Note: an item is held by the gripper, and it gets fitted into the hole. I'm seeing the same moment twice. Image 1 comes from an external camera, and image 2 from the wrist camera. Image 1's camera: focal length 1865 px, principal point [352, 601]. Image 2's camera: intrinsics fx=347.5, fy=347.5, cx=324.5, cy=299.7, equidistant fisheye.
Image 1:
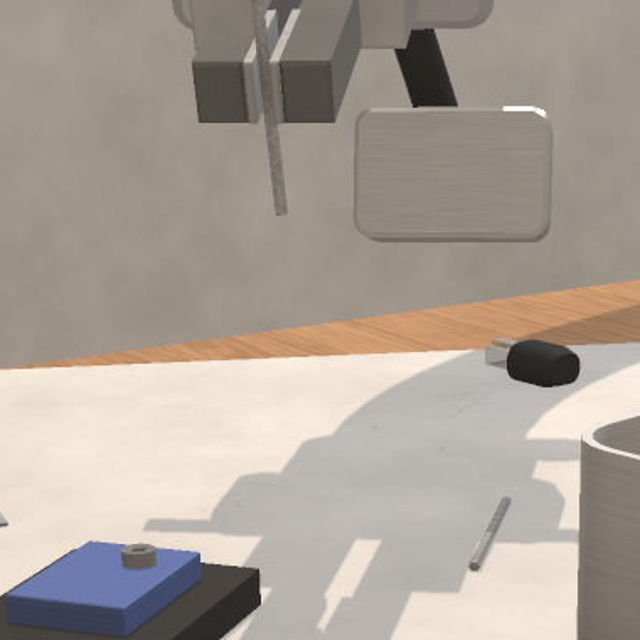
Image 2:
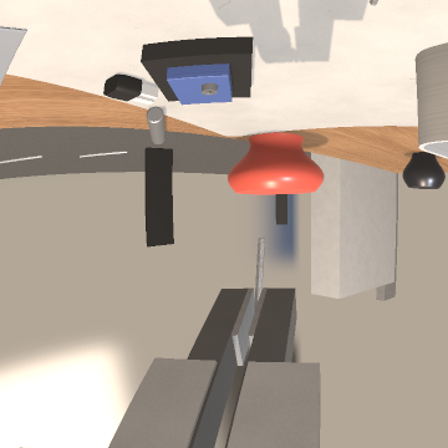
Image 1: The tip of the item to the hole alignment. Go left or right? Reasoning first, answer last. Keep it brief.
Tip at [281, 214], hole at [138, 548]
Gap along the axis ≈ 75.8 mm
Pushed straight in, it lands at [292, 518]
Its miss has a component of 155.0 px right
Scale that way ≈ 4.07 px/mm
Offset = 155.0 / 4.07 = 38.1 mm
Final answer: left
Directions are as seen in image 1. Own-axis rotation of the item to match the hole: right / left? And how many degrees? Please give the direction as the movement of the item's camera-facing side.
Can't tell exactly from this view: probably between 46 deg left and 14 deg right. A closer look or another angle would help.
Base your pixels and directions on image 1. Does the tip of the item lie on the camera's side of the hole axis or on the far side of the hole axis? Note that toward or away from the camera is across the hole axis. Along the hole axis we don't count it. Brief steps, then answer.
Image 1: tip at [281, 214], hole at [138, 548]
Image 2: tip at [261, 238], hole at [209, 92]
Let g be the gap along the axis, d the offset away from image 1's camera, and s the offset to the right in image 1
s ≈ 38.1 mm
In image 1 it looks 77.2 mm out along the axis: 0.95 g + 0.32 d - 0.01 s = 77.2
In image 2 it looks 58.2 mm out along the axis: 0.94 g - 0.3 d - 0.19 s = 58.2
Solving: g = 75.5 mm, d = 18.4 mm
Final answer: far side
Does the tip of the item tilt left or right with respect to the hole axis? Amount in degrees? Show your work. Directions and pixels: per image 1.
Tip at [281, 214]
30 mm back along its center line: [266, 84]
If it were straight, that would be at [277, 83]
The difference has a component of 10.6 px left
At about 4.31 px/mm, that's 10.6 / 4.31 = 2.5 mm
Its tail end leans asin(2.5 / 30) = 5° that way, so its tip points right
Final answer: 5 deg right
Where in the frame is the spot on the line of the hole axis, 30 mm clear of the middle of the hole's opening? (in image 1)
[130, 428]
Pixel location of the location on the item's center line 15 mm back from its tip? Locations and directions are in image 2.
[259, 274]
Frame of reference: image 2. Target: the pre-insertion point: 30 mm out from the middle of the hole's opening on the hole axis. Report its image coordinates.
[207, 147]
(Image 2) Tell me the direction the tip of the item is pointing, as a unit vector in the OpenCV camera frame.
[0.09, -0.97, -0.22]
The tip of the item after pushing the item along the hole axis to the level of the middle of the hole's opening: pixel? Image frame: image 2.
[263, 65]
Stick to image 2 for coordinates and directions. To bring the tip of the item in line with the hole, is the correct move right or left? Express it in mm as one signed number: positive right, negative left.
-24.7
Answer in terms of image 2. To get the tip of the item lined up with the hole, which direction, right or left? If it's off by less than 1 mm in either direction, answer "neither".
left
